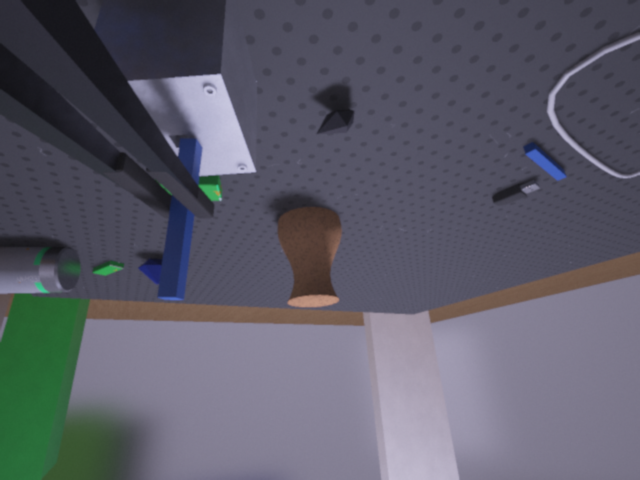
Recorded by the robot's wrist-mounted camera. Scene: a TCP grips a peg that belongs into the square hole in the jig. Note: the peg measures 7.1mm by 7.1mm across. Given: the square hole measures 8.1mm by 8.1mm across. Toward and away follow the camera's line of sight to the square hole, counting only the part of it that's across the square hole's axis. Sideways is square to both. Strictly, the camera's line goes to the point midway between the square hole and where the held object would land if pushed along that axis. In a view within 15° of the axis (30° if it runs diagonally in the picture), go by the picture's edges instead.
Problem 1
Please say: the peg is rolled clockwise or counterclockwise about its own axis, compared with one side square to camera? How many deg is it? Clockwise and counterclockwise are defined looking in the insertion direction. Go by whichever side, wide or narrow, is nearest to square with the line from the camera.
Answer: Counterclockwise, 25 degrees
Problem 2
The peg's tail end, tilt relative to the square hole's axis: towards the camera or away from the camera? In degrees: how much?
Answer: Away, 8 degrees
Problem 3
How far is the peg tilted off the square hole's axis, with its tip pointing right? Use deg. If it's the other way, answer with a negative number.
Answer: 1
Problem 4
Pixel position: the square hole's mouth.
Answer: [181, 141]
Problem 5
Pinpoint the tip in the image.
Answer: [191, 143]
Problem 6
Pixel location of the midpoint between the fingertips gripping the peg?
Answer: [189, 210]
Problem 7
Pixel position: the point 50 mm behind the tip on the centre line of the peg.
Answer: [176, 254]
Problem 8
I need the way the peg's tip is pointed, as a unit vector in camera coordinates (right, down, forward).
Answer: [0.01, -0.96, 0.28]
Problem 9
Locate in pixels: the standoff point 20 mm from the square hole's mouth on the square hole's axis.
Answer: [176, 180]
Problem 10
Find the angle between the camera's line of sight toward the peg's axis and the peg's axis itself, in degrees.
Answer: 60 degrees
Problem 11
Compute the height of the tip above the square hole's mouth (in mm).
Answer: 1 mm
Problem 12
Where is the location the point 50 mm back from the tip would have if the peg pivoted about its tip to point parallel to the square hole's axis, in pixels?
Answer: [180, 250]
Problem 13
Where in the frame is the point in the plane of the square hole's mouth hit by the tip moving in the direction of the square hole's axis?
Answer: [191, 141]
